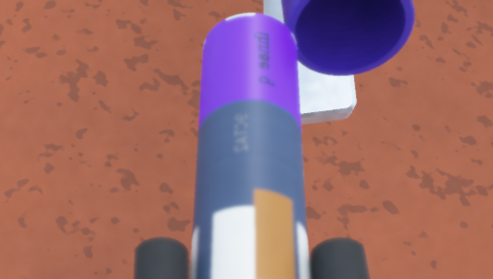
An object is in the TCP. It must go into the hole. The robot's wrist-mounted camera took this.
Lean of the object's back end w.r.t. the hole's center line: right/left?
Left

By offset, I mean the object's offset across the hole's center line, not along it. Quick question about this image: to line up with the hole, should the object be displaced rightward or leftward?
It should be displaced rightward.

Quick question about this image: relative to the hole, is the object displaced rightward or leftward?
It's displaced leftward.

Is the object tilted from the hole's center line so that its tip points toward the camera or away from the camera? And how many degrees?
0°

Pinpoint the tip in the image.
(249, 50)

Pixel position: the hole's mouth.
(349, 28)

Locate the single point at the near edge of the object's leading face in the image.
(241, 12)

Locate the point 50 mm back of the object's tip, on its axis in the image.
(249, 255)

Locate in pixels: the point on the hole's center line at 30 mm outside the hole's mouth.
(372, 135)

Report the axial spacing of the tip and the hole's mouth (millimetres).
3.1 mm

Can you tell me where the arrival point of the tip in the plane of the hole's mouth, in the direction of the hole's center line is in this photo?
(248, 40)

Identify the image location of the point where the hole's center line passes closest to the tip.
(351, 37)
